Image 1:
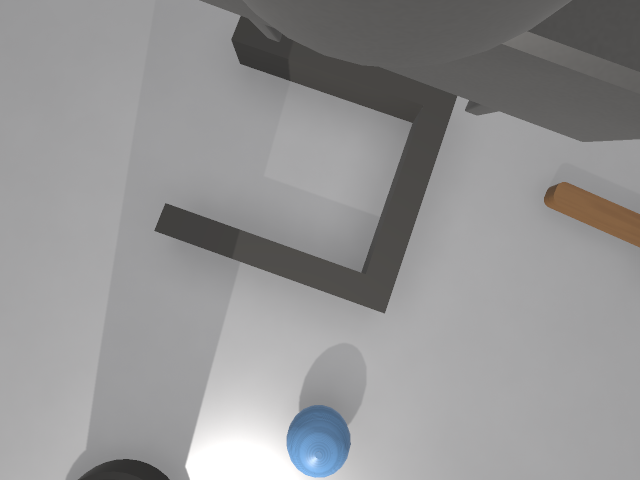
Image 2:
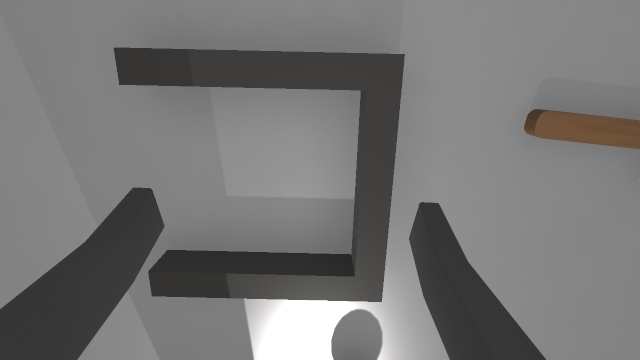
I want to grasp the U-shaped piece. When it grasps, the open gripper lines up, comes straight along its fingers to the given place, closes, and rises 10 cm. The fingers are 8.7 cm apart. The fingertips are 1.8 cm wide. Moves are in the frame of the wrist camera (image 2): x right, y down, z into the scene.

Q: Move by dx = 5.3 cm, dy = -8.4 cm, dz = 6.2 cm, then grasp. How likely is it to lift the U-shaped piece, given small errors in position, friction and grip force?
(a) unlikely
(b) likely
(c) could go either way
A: a

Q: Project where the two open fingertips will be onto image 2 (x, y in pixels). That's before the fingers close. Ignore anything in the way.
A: (316, 39) and (481, 48)
